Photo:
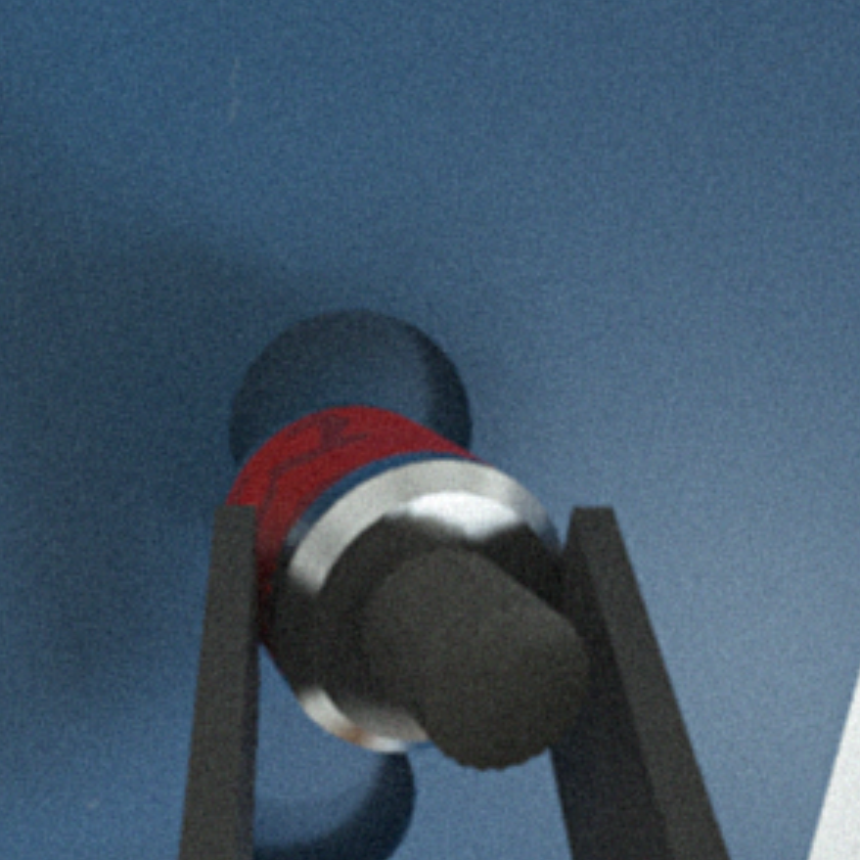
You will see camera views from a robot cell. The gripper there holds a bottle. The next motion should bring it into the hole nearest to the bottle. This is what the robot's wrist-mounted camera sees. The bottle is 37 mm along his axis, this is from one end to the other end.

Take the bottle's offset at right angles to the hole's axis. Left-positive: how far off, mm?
2.9 mm

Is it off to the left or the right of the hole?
left

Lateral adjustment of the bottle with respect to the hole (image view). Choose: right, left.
Right

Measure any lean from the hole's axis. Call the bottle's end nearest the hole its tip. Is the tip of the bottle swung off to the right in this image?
No.

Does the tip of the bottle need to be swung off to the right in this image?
Yes.

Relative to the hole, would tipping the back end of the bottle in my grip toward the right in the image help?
No

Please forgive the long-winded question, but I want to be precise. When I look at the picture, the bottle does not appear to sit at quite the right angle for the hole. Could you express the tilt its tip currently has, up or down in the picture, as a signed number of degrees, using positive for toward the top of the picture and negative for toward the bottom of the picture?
+3°

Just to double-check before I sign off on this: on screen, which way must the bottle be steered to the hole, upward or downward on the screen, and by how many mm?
Upward, 6.0 mm

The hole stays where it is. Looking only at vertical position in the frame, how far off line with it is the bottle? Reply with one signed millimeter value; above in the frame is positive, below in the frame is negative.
-6.0 mm

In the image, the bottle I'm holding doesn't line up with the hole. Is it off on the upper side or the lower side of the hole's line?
lower
